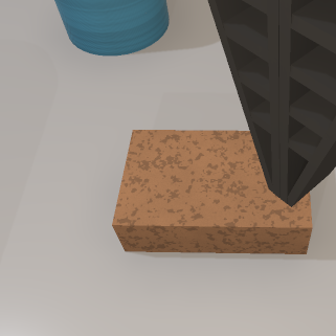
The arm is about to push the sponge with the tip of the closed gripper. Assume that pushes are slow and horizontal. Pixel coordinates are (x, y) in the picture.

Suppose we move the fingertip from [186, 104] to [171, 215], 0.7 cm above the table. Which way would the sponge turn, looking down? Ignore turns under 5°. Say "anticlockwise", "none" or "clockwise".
anticlockwise
